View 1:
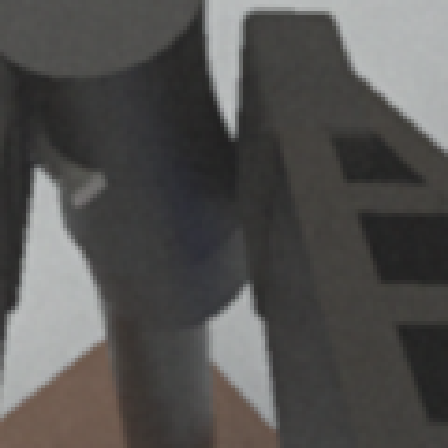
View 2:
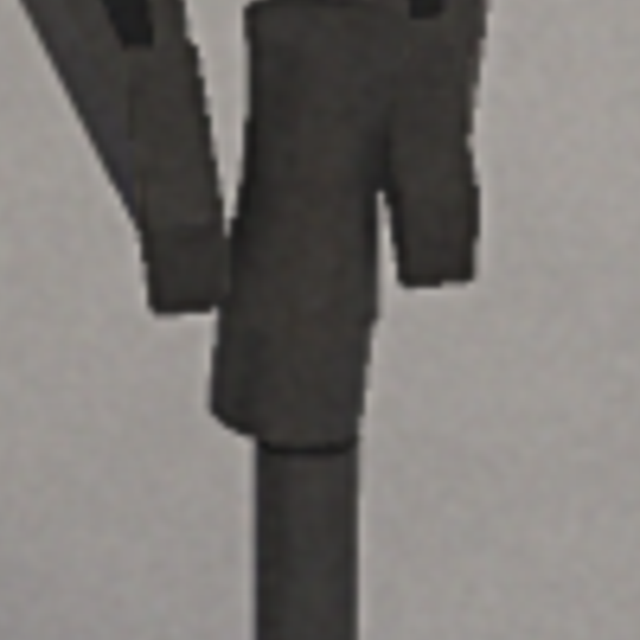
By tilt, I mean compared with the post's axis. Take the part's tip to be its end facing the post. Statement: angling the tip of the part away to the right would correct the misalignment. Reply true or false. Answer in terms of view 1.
false
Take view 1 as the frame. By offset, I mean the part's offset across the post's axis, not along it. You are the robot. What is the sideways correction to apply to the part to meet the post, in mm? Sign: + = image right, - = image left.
-2 mm
